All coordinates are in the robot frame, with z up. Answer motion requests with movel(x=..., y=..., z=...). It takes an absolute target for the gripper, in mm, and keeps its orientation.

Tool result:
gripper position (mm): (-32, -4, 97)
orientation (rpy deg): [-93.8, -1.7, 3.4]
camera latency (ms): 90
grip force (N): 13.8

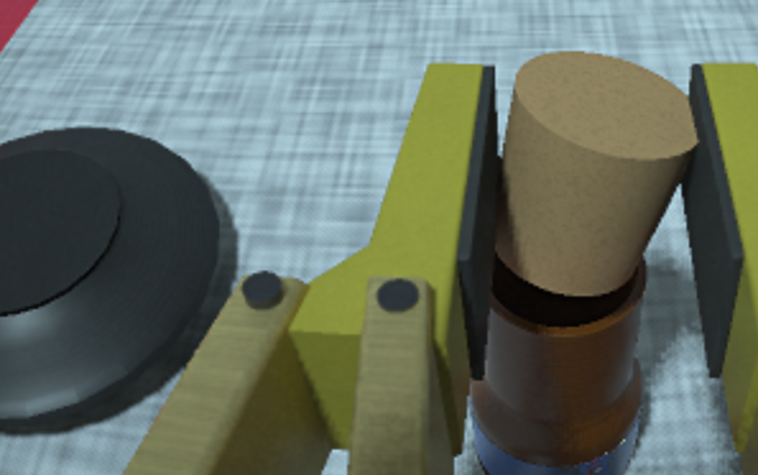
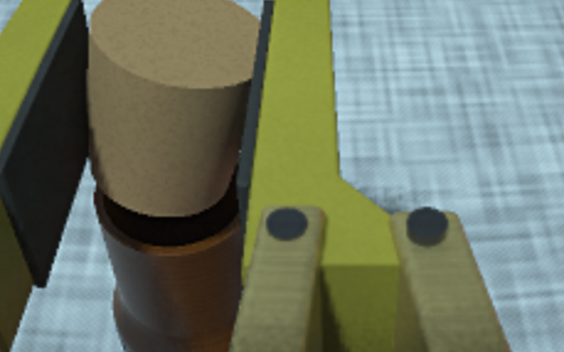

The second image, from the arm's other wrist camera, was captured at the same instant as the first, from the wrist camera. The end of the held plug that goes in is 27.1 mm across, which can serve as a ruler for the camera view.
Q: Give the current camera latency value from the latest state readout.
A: 90 ms
